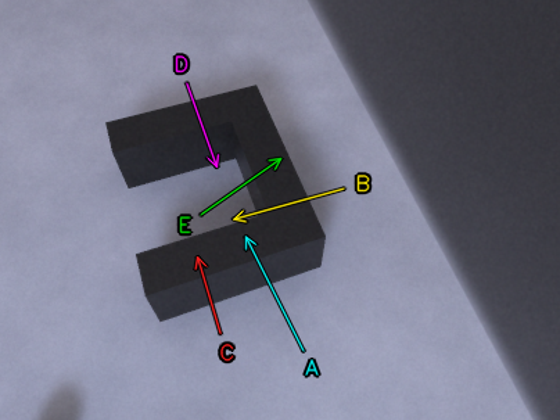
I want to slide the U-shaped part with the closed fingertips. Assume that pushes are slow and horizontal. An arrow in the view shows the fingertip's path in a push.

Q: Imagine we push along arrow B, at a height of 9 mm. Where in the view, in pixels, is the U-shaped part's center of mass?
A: (227, 189)

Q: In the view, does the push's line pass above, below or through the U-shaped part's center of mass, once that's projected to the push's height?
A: Below it

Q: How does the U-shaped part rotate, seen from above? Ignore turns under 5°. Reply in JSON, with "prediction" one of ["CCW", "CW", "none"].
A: {"prediction": "CW"}
